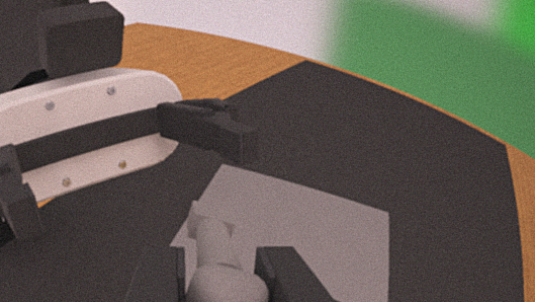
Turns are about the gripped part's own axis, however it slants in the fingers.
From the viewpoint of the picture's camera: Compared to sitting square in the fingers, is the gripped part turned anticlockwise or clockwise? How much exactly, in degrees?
15.6° clockwise
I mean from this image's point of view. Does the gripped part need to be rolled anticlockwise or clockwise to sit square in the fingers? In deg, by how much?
15.6° anticlockwise
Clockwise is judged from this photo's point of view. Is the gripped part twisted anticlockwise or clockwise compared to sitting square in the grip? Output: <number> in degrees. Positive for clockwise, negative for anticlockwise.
15.6
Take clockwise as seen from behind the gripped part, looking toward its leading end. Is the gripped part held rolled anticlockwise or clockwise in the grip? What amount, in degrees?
15.6° clockwise
